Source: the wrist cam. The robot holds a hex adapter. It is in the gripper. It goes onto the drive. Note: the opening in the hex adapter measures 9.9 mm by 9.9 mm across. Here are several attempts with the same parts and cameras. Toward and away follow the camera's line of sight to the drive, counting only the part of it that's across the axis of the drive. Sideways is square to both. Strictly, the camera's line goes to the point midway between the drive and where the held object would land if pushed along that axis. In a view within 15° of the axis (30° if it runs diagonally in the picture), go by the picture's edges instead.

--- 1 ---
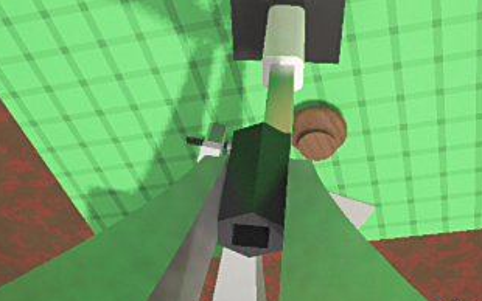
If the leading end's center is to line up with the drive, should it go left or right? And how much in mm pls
Right, 4.8 mm
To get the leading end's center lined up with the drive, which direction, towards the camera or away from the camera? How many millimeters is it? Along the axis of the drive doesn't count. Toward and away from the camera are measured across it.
Away, 3.2 mm
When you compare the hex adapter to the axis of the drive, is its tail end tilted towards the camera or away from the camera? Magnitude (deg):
Away, 3°
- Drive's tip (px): (277,143)

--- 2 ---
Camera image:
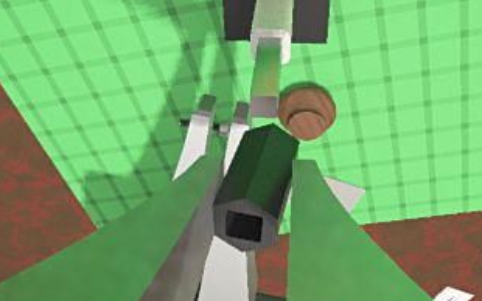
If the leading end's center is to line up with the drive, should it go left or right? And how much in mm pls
Left, 3.9 mm
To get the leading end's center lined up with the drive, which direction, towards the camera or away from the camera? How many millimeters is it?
Towards, 1.8 mm
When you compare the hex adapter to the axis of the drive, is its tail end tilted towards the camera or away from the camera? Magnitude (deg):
Towards, 3°
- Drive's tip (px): (263,107)

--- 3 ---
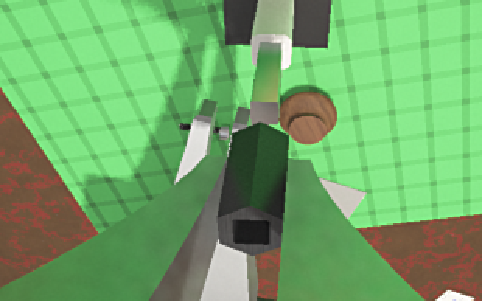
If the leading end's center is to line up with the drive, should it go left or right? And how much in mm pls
0.0 mm
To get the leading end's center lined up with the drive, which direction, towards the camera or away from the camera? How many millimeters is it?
0.0 mm
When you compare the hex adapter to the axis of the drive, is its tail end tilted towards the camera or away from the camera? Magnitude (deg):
0°
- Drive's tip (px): (264,113)

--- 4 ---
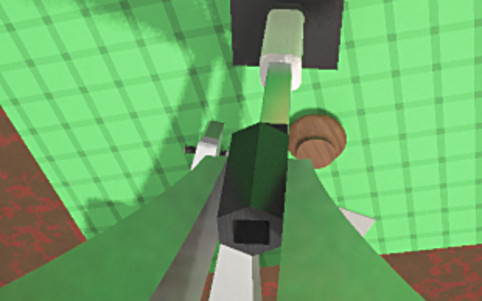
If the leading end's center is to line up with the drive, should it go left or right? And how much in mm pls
Right, 3.6 mm
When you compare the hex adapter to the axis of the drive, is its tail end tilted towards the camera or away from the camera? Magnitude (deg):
Away, 3°
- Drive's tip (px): (273,135)

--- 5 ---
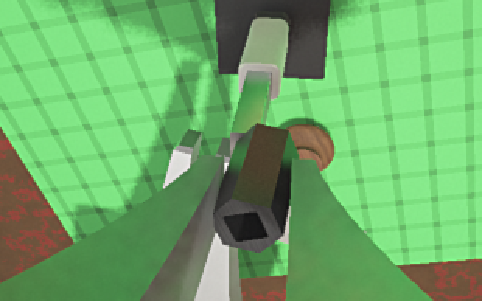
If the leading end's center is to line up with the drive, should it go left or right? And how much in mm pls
Left, 7.4 mm
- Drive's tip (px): (245,145)

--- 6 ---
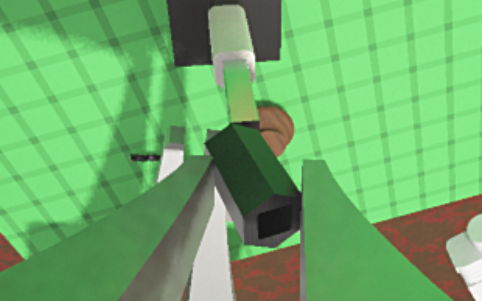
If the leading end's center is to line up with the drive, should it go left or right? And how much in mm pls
Right, 4.8 mm
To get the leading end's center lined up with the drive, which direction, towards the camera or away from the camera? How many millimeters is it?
Towards, 0.3 mm
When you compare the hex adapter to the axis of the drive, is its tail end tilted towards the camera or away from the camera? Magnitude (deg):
Towards, 1°
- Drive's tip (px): (245,132)

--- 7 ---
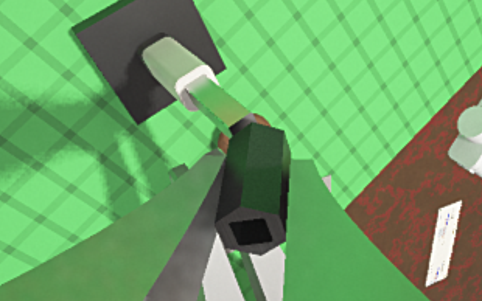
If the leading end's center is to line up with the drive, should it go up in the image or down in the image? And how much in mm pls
Up, 0.5 mm
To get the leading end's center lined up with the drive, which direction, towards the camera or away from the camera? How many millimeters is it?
Towards, 1.5 mm
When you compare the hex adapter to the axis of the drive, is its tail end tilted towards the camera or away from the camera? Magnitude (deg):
Towards, 12°
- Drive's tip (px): (245,130)

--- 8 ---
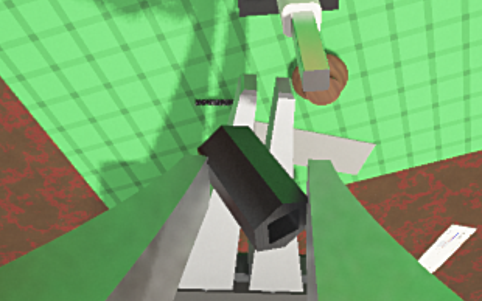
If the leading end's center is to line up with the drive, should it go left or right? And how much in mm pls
Right, 33.4 mm
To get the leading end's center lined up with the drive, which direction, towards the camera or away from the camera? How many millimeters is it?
Away, 3.2 mm
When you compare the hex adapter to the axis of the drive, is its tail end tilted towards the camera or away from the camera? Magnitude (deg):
Away, 3°
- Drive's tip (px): (316,80)
